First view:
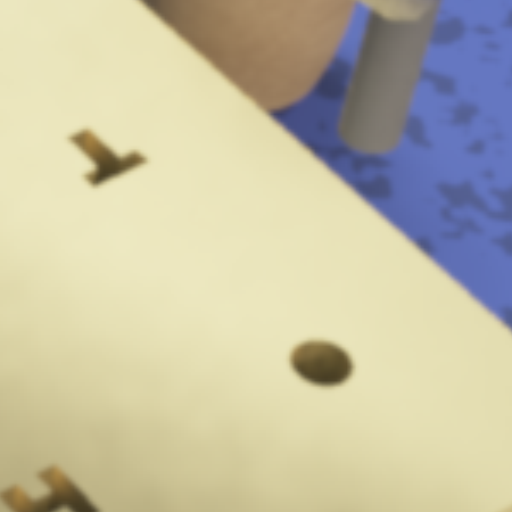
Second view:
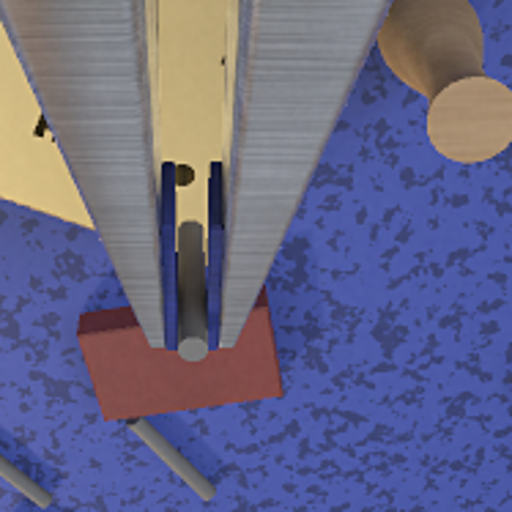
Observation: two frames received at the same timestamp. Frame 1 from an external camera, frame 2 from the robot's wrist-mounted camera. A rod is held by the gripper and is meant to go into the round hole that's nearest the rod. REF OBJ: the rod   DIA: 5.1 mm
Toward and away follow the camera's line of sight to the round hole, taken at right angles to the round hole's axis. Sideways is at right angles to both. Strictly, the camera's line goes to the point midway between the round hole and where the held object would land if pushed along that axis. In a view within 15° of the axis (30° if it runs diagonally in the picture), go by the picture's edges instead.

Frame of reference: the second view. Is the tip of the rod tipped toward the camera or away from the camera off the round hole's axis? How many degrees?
0°
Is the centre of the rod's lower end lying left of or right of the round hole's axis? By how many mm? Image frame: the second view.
1.8 mm right
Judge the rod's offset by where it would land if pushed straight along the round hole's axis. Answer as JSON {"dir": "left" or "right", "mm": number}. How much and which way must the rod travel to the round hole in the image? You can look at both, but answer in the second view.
{"dir": "left", "mm": 1.8}
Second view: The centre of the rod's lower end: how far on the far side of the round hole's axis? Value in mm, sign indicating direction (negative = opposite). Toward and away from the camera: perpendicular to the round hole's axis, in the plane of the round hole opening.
-2.0
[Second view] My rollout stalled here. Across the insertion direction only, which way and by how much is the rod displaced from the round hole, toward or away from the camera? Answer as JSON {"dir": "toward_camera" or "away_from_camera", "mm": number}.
{"dir": "toward_camera", "mm": 2.0}
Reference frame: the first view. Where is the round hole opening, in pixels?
(321, 363)
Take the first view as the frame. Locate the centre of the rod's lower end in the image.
(369, 132)
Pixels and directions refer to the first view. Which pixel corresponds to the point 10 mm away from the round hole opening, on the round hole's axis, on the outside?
(344, 285)
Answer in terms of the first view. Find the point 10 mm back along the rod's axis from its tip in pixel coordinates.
(395, 41)
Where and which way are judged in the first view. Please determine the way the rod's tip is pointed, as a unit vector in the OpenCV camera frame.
[0.02, 0.68, 0.74]
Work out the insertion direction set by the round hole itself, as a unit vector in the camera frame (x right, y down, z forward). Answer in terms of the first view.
[0.01, 0.67, 0.74]
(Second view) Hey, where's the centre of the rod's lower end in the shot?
(190, 231)
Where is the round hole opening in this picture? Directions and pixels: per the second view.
(182, 175)
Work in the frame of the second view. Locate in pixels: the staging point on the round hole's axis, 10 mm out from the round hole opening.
(182, 199)
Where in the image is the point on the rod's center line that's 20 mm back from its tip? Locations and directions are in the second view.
(191, 290)
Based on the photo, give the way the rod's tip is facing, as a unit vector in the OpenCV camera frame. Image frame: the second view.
[-0.01, -0.61, 0.79]
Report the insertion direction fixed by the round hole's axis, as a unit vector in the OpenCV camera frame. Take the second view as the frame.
[-0.01, -0.61, 0.79]
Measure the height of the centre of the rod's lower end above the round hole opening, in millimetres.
25.5
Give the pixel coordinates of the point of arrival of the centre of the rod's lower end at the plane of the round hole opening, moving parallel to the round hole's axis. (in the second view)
(190, 167)
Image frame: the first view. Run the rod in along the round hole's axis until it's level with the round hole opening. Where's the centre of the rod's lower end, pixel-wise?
(308, 340)
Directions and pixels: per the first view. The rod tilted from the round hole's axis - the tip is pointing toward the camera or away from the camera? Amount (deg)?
0°
